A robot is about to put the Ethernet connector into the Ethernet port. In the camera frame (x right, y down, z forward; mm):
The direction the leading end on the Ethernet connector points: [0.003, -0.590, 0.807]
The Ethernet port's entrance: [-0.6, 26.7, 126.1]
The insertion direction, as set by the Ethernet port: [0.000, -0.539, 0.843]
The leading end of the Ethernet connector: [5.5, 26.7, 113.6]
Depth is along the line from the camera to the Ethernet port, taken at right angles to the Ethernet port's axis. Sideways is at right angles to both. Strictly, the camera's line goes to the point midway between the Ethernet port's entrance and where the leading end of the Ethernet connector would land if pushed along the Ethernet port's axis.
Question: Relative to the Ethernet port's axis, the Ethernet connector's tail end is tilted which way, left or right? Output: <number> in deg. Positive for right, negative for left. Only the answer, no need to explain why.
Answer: -0.3

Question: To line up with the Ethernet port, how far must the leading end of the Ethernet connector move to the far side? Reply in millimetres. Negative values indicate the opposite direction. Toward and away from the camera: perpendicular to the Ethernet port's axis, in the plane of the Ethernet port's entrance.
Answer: 6.6

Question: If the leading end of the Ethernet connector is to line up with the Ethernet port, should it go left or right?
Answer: left

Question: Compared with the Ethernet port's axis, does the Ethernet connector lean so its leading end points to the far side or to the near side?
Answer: near side
